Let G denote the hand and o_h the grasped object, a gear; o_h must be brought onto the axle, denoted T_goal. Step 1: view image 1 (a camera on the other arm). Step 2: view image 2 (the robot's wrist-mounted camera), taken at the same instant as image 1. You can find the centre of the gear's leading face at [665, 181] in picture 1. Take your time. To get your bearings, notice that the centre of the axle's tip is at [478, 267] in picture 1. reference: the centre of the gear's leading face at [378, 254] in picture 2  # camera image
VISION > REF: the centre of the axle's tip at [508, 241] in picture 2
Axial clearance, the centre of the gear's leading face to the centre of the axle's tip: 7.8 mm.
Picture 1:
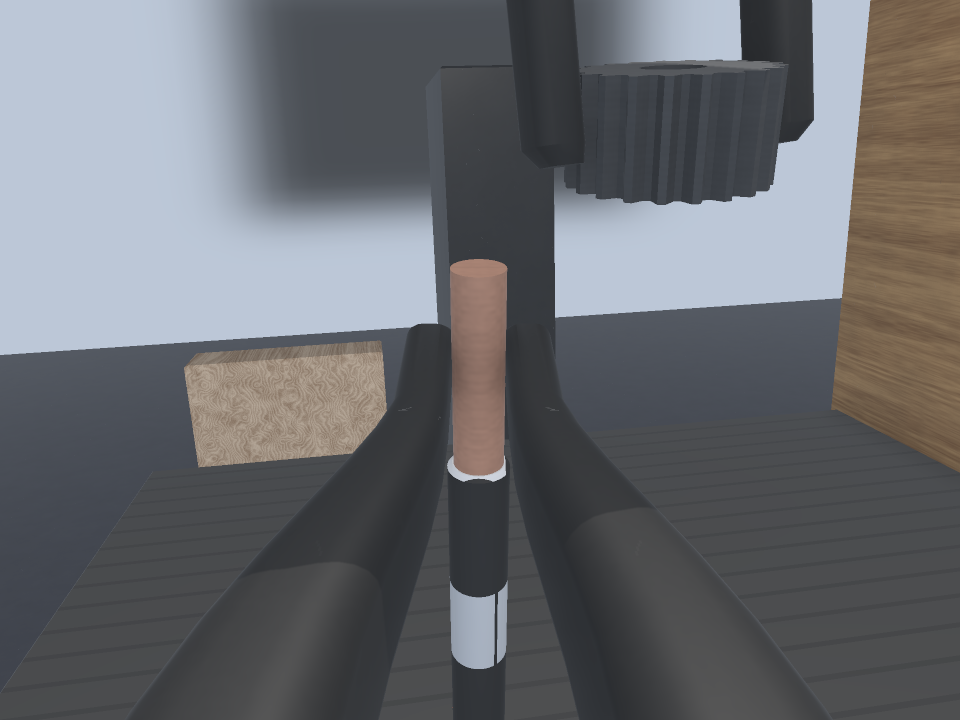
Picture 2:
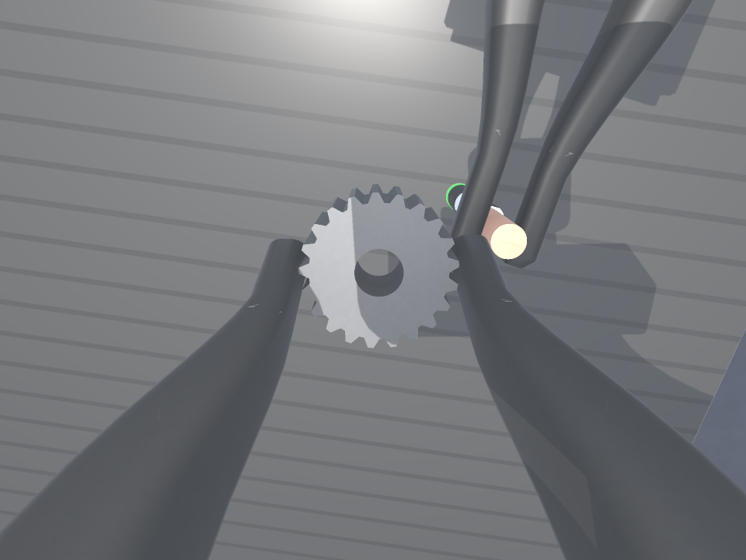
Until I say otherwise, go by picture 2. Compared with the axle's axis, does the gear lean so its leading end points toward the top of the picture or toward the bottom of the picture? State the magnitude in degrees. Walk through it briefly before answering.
Leading end at [378, 254]
10 mm back along its center line: [378, 269]
If it were straight, that would be at [376, 268]
The difference has a component of 1.3 px toward the bottom of the picture
At about 6.75 px/mm, that's 1.3 / 6.75 = 0.2 mm
Its back end leans asin(0.2 / 10) = 1° that way, so its leading end points toward the top of the picture
Answer: 1° up

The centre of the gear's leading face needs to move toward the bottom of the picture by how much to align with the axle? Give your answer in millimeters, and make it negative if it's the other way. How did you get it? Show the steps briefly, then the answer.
Leading end at [378, 254], axle at [508, 241]
Gap along the axis ≈ 7.8 mm
Pushed straight on, it lands at [380, 246]
Its miss has a component of 5.5 px toward the bottom of the picture
Scale that way ≈ 5.67 px/mm
Offset = 5.5 / 5.67 = 1.0 mm
Answer: -1.0

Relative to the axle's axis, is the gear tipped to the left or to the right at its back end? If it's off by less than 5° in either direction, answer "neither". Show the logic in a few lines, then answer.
Leading end at [378, 254]
10 mm back along its center line: [378, 269]
If it were straight, that would be at [376, 268]
The difference has a component of 2.6 px to the right
At about 6.91 px/mm, that's 2.6 / 6.91 = 0.4 mm
Its back end leans asin(0.4 / 10) = 2° that way, so its leading end points to the left
Answer: neither

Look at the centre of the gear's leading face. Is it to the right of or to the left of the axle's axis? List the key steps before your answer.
Leading end at [378, 254], axle at [508, 241]
Gap along the axis ≈ 7.8 mm
Pushed straight on, it lands at [380, 246]
Its miss has a component of 128.6 px to the left
Scale that way ≈ 5.77 px/mm
Offset = 128.6 / 5.77 = 22.3 mm
Answer: left

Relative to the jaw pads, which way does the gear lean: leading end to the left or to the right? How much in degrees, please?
0°
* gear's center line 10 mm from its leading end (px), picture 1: [671, 86]
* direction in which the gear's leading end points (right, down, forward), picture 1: [0.04, 0.90, 0.42]
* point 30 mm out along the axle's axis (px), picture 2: [555, 284]
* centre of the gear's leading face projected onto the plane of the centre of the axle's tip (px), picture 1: [658, 247]
